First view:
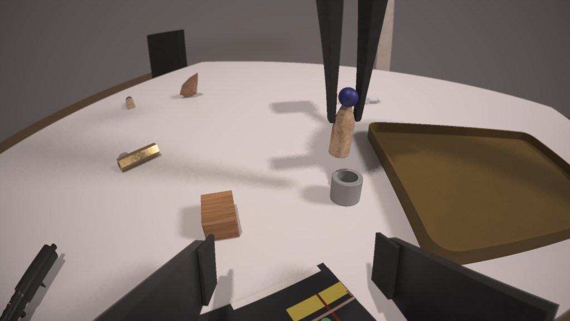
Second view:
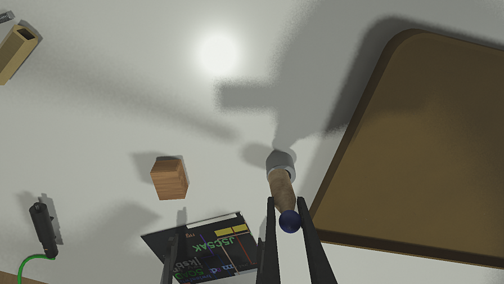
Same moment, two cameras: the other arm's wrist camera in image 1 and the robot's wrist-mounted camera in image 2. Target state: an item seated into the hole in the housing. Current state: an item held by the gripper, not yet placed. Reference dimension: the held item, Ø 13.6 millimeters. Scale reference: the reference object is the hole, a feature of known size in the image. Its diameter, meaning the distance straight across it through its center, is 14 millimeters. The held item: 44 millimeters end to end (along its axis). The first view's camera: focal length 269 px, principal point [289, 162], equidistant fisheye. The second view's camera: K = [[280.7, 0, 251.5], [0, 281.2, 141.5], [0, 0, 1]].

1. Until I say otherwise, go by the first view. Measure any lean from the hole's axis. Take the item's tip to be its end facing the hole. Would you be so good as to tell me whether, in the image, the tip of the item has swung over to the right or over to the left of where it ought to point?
It has swung 5° over to the left.

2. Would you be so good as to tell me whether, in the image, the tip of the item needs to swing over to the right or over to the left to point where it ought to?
It needs to swing 5° over to the right.

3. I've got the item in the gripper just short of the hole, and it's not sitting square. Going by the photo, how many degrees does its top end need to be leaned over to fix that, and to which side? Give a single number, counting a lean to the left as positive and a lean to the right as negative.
5°

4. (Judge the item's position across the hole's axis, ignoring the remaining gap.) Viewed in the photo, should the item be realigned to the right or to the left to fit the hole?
Right

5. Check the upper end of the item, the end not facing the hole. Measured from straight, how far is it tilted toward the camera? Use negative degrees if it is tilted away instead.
-2°

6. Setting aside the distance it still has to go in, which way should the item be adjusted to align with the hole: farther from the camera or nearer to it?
Nearer

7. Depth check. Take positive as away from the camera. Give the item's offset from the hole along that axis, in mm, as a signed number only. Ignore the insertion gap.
+7.7
